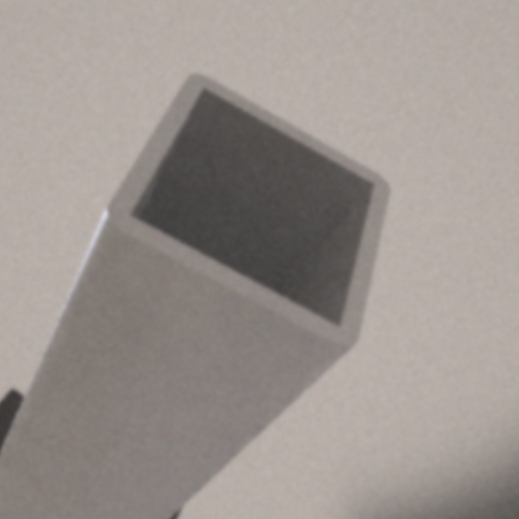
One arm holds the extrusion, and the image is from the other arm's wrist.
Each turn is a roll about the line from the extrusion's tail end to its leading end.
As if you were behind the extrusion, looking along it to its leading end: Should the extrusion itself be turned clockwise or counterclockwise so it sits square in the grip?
Counterclockwise
